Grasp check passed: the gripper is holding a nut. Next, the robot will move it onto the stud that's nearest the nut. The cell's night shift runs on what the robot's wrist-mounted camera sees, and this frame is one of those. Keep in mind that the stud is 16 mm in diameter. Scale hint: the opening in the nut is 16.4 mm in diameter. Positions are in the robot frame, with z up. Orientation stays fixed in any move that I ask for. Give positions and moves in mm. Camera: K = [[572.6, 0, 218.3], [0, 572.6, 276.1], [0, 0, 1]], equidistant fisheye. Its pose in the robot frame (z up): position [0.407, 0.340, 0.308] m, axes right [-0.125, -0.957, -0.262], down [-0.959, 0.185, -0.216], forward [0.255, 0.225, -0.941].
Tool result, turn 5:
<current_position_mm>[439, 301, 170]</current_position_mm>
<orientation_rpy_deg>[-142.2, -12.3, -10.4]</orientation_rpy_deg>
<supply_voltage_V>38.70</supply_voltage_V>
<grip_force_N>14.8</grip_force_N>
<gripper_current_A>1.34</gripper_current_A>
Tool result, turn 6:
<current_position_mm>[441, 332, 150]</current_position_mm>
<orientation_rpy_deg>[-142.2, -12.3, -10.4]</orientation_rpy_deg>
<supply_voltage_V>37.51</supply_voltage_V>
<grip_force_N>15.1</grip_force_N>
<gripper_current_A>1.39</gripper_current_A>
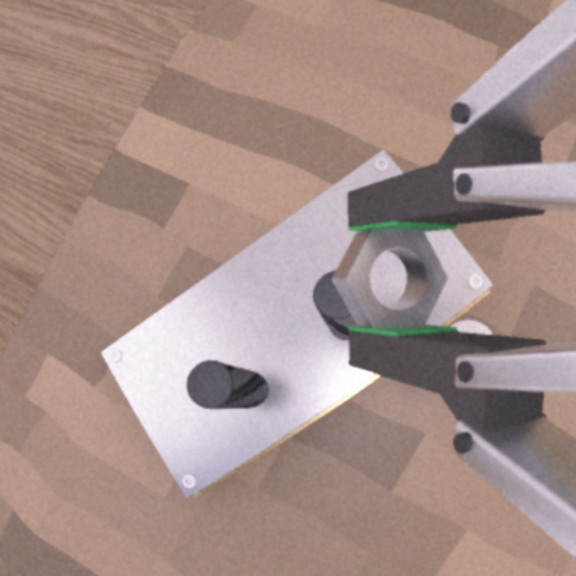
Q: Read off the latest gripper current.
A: 1.39 A
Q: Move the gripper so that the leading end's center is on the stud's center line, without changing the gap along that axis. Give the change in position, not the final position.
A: [0, 13, 0]
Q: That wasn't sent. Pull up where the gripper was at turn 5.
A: [439, 301, 170]
